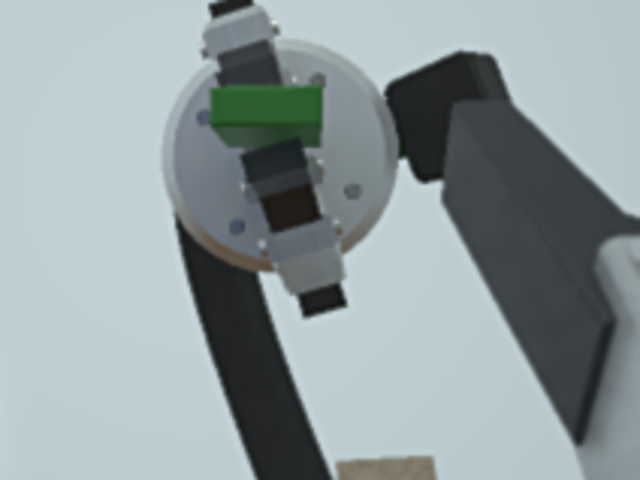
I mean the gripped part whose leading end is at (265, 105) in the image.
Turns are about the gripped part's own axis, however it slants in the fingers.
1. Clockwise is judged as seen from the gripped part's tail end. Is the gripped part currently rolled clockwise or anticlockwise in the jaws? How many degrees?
17 degrees anticlockwise
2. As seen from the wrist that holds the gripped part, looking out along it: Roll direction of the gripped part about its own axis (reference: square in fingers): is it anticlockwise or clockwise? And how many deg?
17 degrees anticlockwise
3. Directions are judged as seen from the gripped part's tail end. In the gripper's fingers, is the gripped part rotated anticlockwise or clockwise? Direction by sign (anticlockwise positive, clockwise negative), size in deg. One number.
17
